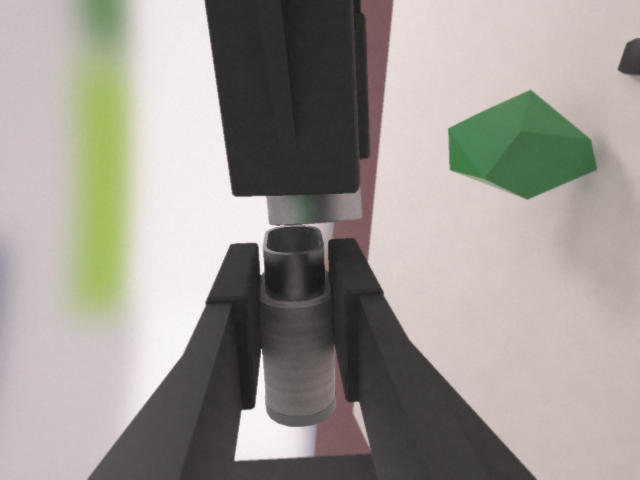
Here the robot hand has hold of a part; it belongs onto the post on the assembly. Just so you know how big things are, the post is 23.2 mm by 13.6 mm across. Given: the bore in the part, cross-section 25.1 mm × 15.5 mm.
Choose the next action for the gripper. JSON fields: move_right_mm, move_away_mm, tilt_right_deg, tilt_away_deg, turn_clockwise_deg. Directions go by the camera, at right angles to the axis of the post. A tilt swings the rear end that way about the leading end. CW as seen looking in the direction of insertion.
{"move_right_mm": -5.2, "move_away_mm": -0.3, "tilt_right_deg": 3, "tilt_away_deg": -12, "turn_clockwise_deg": -1}
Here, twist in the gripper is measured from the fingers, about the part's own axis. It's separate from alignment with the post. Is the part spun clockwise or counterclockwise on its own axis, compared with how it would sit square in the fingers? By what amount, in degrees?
Counterclockwise, 13 deg
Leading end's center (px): (314, 219)
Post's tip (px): (293, 238)
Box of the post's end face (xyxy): [262, 225, 324, 254]
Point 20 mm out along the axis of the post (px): (289, 150)
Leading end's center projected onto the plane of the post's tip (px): (315, 237)
